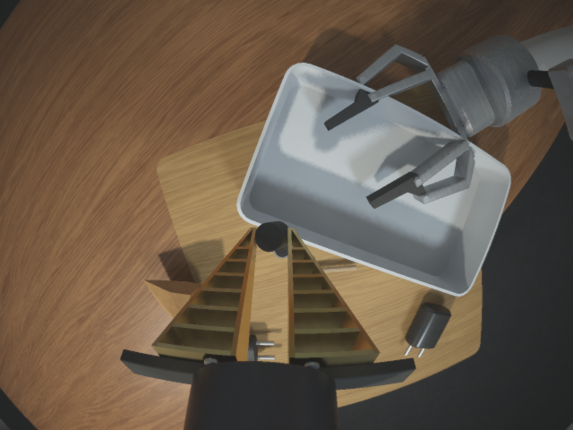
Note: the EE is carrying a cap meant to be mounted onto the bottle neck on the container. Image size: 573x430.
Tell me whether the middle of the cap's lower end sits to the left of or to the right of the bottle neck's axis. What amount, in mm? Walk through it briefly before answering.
Leading end at (277,234), bottle neck at (282,249)
Gap along the axis ≈ 13.1 mm
Pushed straight on, it lands at (278,230)
Its miss has a component of 3.9 px to the left
Scale that way ≈ 1.41 px/mm
Offset = 3.9 / 1.41 = 2.8 mm
Final answer: 2.8 mm left

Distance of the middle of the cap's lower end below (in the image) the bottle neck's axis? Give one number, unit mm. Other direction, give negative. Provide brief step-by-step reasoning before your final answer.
Leading end at (277,234), bottle neck at (282,249)
Gap along the axis ≈ 13.1 mm
Pushed straight on, it lands at (278,230)
Its miss has a component of 19.4 px toward the top of the picture
Scale that way ≈ 1.37 px/mm
Offset = 19.4 / 1.37 = 14.2 mm
Final answer: -14.2

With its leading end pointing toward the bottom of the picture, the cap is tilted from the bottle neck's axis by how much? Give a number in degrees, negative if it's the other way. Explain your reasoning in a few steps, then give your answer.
Leading end at (277,234)
10 mm back along its center line: (272,236)
If it were straight, that would be at (277,238)
The difference has a component of 1.9 px toward the top of the picture
At about 1.57 px/mm, that's 1.9 / 1.57 = 1.2 mm
Its back end leans asin(1.2 / 10) = 7° that way, so its leading end points toward the bottom of the picture
Final answer: 7

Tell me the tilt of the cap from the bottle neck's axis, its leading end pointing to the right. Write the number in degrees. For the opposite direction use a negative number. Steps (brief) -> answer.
Leading end at (277,234)
10 mm back along its center line: (272,236)
If it were straight, that would be at (277,238)
The difference has a component of 4.7 px to the left
At about 1.61 px/mm, that's 4.7 / 1.61 = 2.9 mm
Its back end leans asin(2.9 / 10) = 17° that way, so its leading end points to the right
Final answer: 17
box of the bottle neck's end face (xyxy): [273, 240, 291, 258]
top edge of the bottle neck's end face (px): (282,240)
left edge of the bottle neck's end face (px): (273,249)
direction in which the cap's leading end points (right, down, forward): [0.32, -0.01, 0.95]
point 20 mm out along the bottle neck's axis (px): (281,258)
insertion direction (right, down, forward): [0.03, -0.14, 0.99]
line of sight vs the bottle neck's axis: 16 degrees
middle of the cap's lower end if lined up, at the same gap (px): (282,255)
